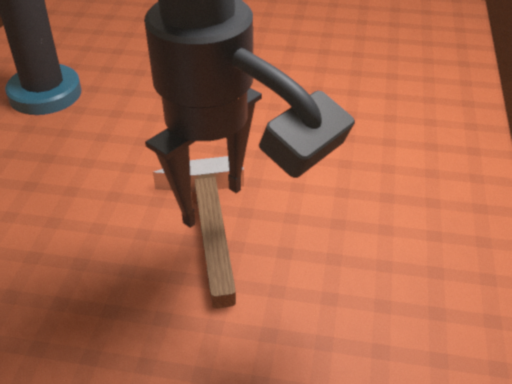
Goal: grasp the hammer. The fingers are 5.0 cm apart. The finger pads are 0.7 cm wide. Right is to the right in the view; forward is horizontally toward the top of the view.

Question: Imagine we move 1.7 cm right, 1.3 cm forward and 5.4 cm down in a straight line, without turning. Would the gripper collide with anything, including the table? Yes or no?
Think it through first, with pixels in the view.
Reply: Path of the gripper's tip: (212, 206) to (234, 237)
Height above the table: 6.4 cm to 1.0 cm
After 5.1 cm, a finger hits the hammer at (211, 254).
Answer: Yes
